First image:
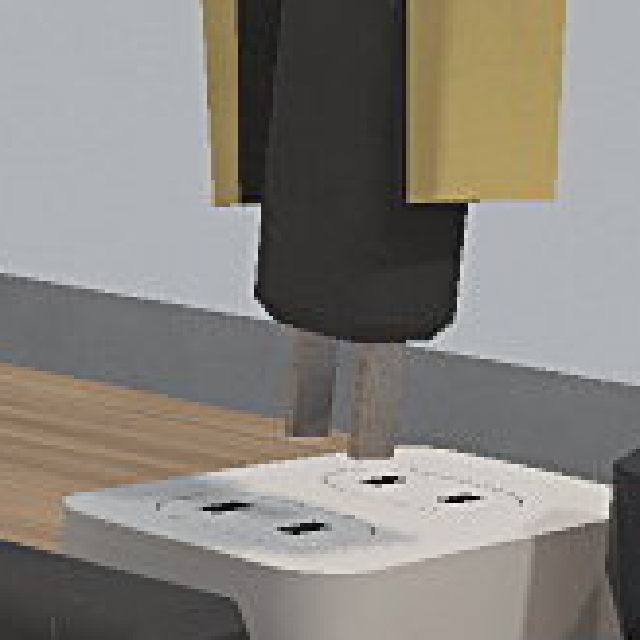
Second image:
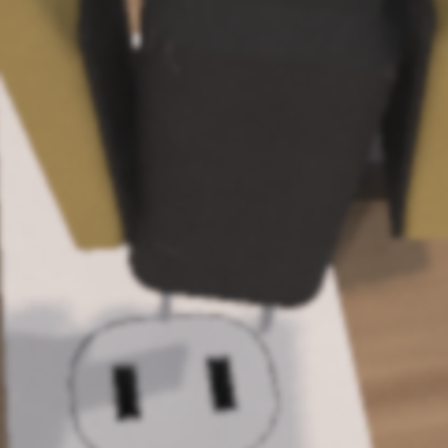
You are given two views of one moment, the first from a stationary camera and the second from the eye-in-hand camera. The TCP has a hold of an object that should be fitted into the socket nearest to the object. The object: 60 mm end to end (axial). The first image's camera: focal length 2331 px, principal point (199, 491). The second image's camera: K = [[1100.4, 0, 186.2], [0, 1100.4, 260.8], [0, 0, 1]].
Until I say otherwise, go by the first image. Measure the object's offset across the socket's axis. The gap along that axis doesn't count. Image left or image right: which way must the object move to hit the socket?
Image left
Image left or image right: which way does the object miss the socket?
Image right
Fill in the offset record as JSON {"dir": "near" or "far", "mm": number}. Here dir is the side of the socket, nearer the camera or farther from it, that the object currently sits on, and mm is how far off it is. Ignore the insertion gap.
{"dir": "far", "mm": 1.7}
